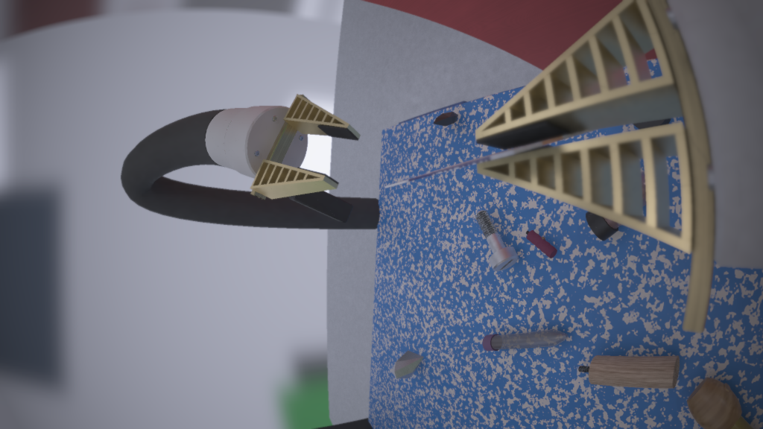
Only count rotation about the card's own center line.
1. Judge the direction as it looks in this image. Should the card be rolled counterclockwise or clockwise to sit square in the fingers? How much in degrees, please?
clockwise, 19 deg
